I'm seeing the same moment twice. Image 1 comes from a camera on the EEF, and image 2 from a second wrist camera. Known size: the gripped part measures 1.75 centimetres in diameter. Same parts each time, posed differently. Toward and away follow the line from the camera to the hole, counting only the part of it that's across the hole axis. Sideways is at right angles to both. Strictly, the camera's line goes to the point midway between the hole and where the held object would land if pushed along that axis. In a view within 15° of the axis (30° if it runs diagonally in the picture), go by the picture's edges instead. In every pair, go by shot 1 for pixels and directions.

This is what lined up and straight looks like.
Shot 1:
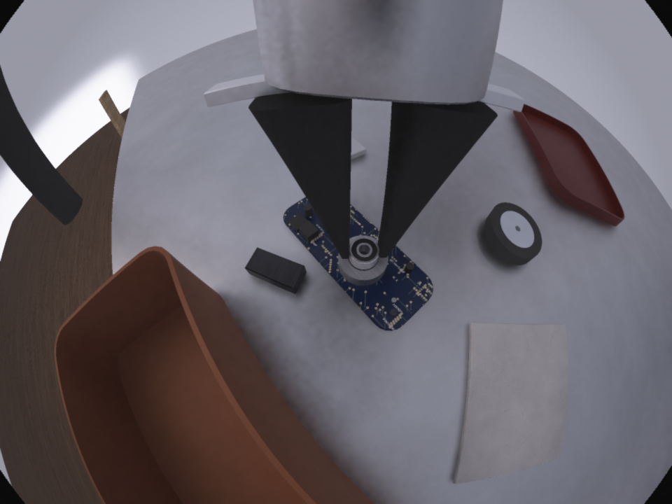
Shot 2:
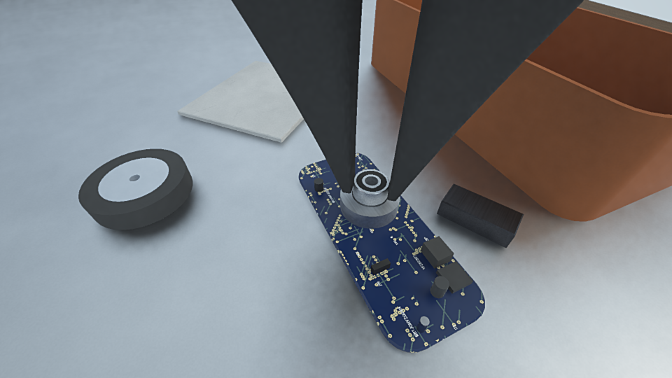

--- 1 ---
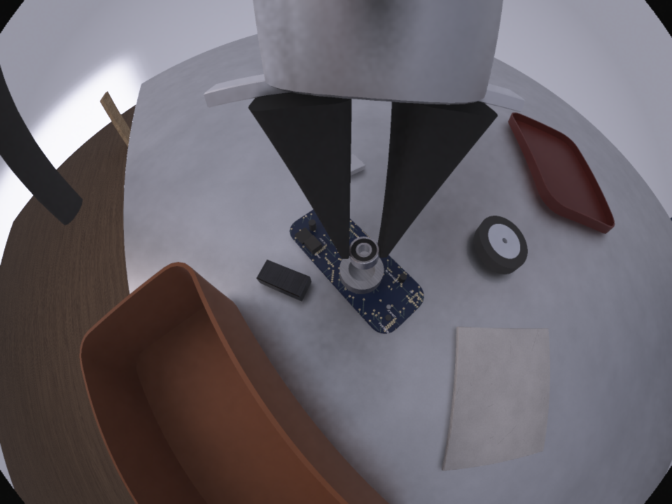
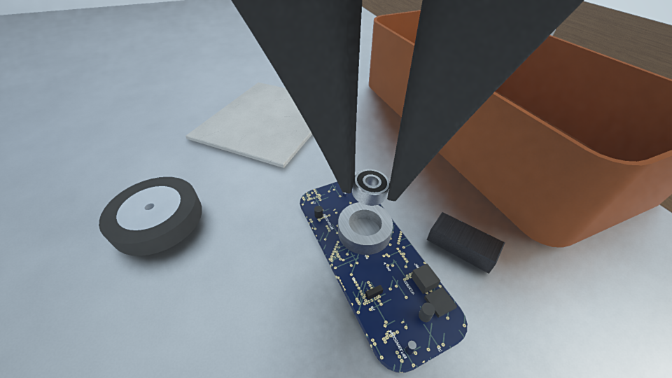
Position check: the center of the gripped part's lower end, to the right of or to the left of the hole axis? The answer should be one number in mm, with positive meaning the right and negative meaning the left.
0

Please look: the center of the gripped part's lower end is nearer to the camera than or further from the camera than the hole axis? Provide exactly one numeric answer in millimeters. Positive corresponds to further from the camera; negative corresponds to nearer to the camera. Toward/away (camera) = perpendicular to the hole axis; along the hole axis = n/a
-2

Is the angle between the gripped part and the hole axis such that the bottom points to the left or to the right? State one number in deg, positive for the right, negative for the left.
6
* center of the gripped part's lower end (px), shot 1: (364, 256)
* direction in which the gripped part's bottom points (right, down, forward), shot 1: [0.13, 0.47, 0.87]

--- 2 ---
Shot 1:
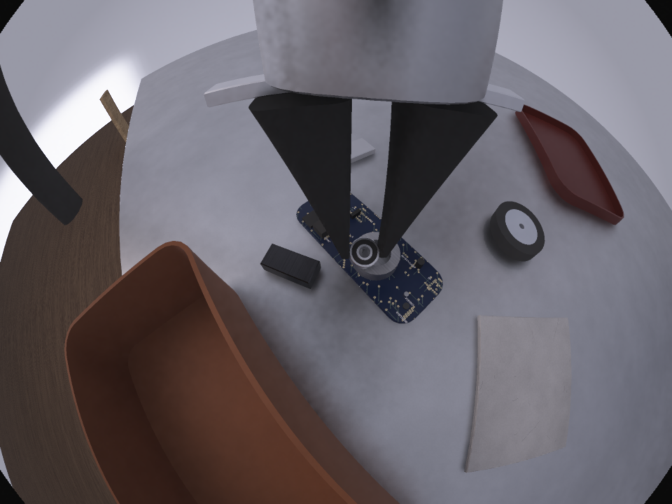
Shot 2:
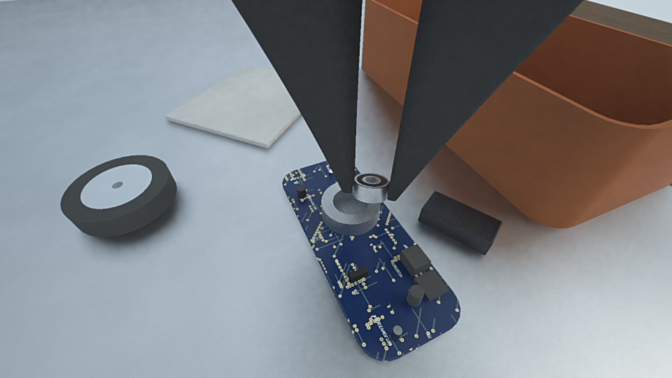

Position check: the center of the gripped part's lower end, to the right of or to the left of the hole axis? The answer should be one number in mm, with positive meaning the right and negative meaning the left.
-8

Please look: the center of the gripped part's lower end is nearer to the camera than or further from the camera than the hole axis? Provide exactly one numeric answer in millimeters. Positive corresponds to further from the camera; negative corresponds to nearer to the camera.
-5

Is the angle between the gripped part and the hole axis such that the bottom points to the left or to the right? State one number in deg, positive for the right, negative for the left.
-6
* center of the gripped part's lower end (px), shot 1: (362, 254)
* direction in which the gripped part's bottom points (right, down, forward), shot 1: [0.00, 0.18, 0.98]

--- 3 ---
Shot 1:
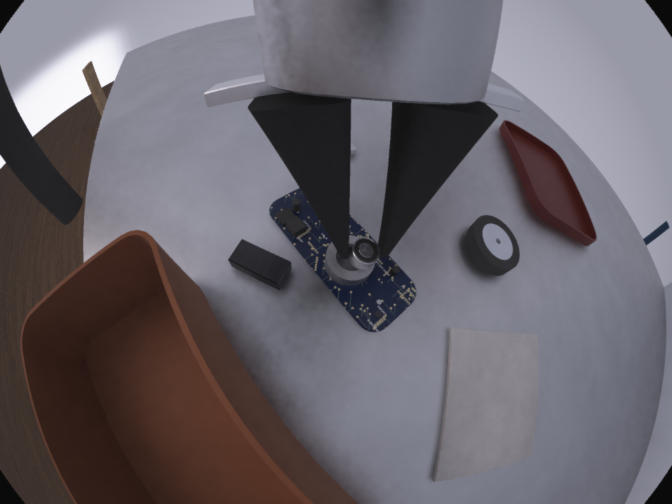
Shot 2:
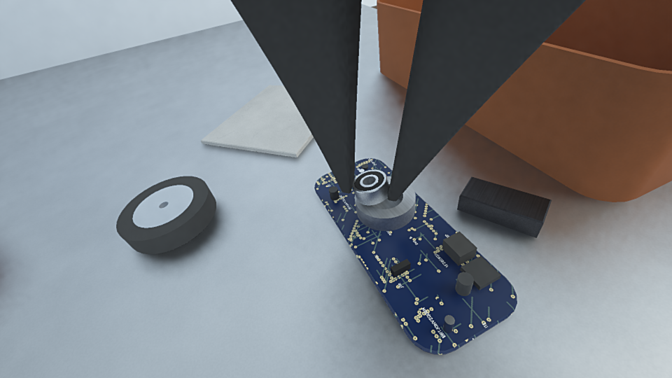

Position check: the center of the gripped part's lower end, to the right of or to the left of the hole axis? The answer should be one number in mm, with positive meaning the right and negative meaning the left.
5

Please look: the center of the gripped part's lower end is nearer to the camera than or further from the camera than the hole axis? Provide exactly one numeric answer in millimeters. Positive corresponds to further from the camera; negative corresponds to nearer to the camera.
2

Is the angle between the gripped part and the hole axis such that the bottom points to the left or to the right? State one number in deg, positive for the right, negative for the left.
-9
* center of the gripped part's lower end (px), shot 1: (361, 256)
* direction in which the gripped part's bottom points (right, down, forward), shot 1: [-0.29, 0.43, 0.85]

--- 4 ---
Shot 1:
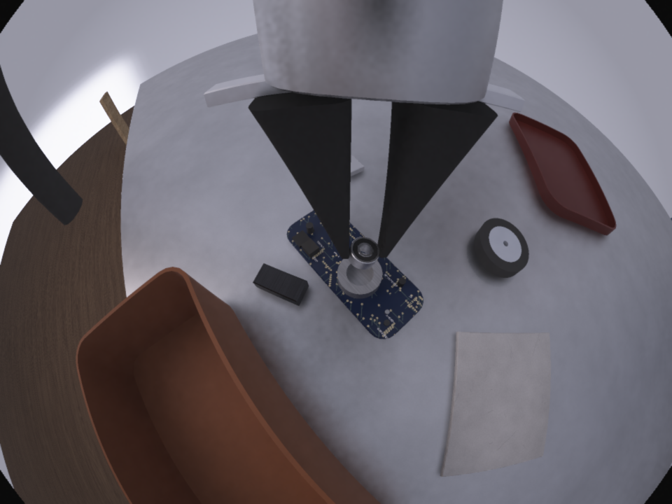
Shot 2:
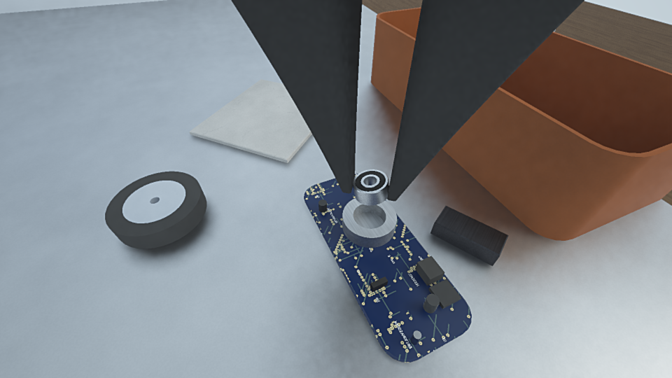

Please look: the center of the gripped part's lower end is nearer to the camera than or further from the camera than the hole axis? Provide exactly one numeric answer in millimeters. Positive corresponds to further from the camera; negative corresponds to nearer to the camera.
2

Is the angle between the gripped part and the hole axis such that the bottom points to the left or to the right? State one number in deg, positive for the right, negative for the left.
-10
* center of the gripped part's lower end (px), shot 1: (361, 256)
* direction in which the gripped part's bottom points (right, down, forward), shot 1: [-0.15, 0.48, 0.86]
